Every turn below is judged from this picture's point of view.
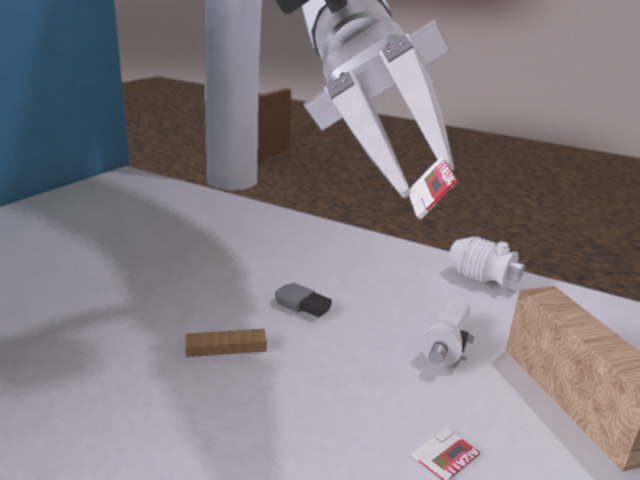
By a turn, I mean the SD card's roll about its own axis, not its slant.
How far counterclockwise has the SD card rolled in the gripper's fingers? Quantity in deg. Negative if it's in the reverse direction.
18
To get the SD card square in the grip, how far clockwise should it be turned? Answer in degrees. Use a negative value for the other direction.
18
